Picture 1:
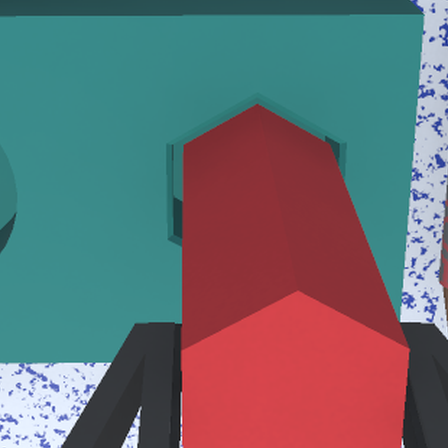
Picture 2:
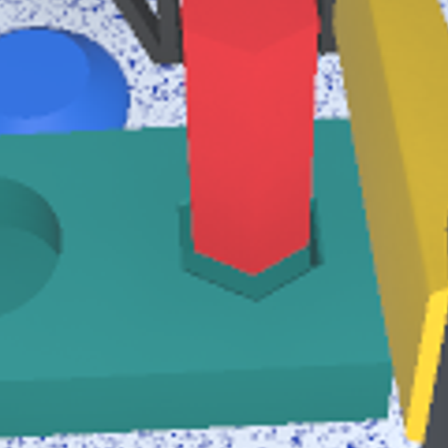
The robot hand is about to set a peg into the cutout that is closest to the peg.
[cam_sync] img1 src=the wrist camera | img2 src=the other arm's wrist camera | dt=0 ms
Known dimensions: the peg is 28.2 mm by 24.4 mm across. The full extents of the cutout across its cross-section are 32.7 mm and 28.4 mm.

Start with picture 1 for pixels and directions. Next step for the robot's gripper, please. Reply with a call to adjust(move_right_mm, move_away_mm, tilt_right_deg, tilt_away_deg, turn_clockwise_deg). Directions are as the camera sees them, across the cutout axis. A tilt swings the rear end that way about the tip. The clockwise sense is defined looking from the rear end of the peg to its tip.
adjust(-0.3, 1.9, 0, 0, 0)
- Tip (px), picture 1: (255, 184)
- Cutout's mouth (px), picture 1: (255, 191)
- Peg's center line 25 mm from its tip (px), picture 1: (265, 243)
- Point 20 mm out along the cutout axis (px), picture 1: (264, 237)
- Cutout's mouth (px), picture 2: (249, 231)
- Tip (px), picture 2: (248, 220)
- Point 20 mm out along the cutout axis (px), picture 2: (250, 175)
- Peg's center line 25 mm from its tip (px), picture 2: (248, 148)
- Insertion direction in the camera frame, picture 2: [0.05, 0.69, 0.72]
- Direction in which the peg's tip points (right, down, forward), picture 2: [0.06, 0.69, 0.72]
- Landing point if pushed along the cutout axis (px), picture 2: (248, 224)
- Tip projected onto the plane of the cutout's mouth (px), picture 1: (255, 181)
